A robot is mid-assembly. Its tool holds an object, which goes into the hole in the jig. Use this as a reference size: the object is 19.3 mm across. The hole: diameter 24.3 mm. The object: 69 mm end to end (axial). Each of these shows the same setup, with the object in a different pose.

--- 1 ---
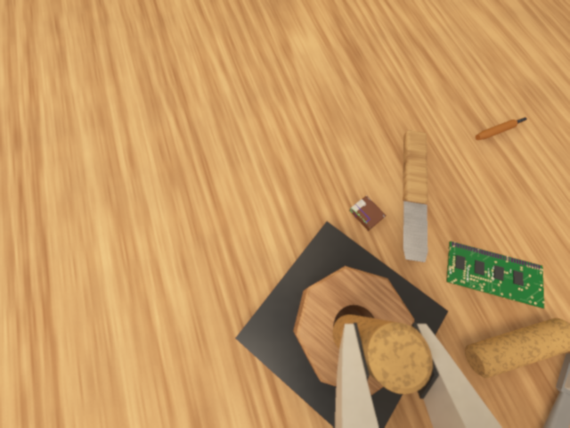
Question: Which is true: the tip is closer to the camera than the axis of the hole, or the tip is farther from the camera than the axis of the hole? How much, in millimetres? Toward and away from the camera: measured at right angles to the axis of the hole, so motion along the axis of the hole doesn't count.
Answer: Closer, 2.6 mm
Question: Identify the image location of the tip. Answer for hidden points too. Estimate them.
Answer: (350, 333)

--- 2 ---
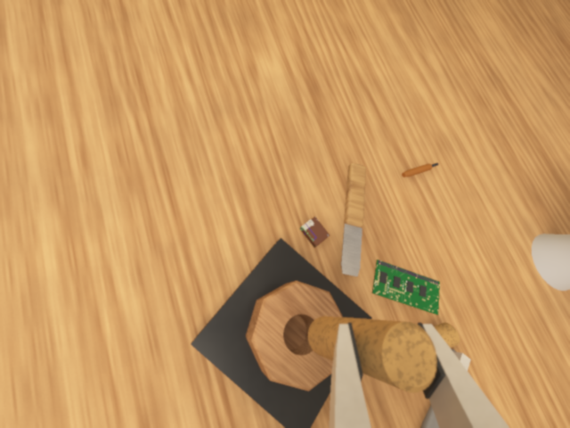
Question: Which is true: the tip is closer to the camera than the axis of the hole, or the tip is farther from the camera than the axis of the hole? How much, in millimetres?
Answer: Farther, 0.1 mm
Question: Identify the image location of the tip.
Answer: (324, 335)

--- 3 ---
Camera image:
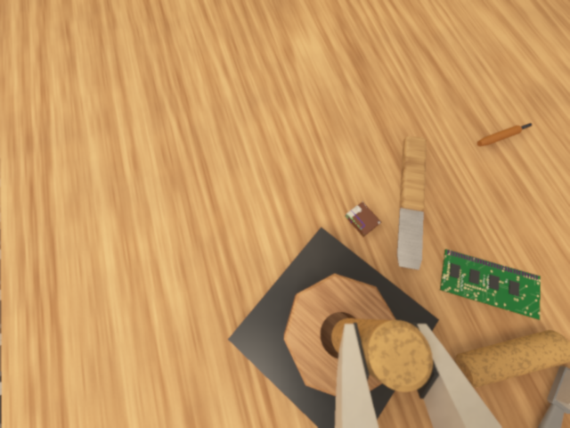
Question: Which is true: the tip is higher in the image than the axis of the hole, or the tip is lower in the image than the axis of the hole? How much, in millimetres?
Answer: Lower, 0.7 mm
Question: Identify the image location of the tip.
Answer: (349, 337)

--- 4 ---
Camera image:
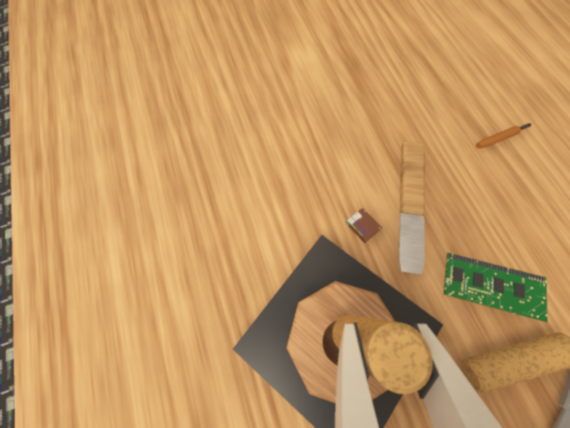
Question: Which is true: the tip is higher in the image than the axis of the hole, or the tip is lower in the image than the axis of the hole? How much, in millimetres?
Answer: Higher, 5.2 mm
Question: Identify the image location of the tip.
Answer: (350, 333)

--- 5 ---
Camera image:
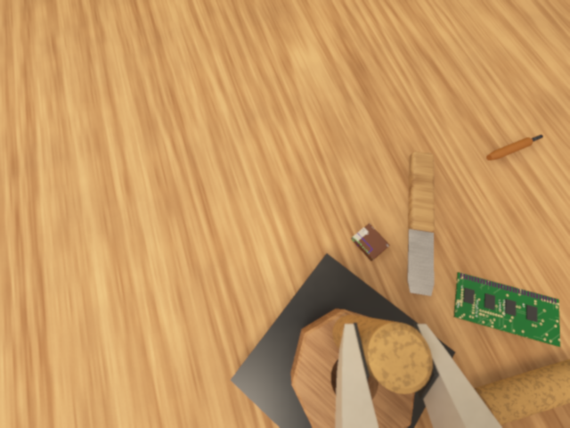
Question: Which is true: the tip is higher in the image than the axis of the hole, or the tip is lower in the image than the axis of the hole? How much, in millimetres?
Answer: Higher, 21.2 mm
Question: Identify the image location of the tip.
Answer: (350, 333)

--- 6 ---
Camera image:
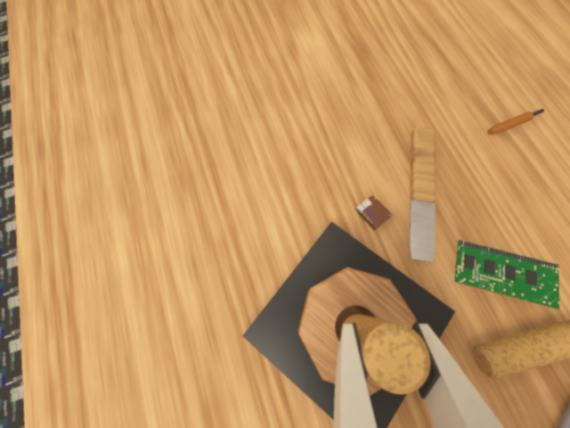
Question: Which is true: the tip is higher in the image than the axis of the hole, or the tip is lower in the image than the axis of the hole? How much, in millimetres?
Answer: Lower, 2.1 mm
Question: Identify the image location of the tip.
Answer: (359, 333)

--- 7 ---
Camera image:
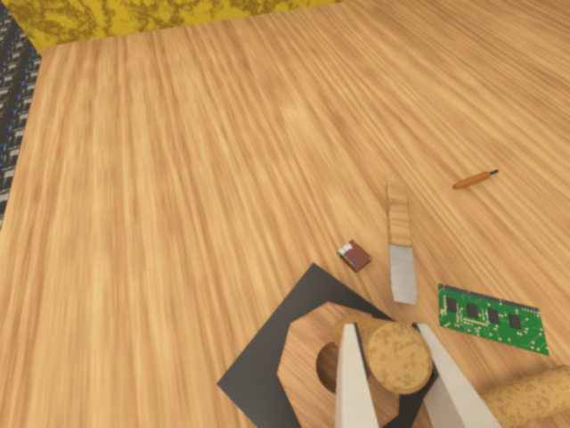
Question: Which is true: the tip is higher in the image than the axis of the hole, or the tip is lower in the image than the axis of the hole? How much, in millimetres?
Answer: Higher, 15.1 mm
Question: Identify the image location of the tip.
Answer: (350, 333)
